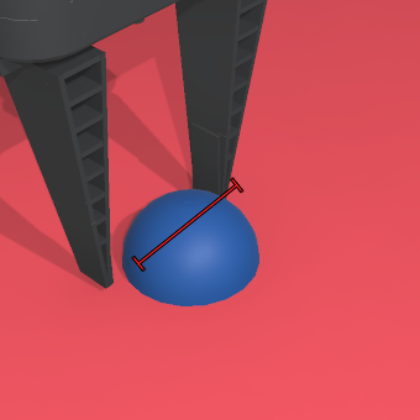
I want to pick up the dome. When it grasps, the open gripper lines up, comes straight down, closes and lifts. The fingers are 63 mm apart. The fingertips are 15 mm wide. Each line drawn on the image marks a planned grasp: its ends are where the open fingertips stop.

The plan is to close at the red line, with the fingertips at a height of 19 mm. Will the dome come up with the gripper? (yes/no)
no
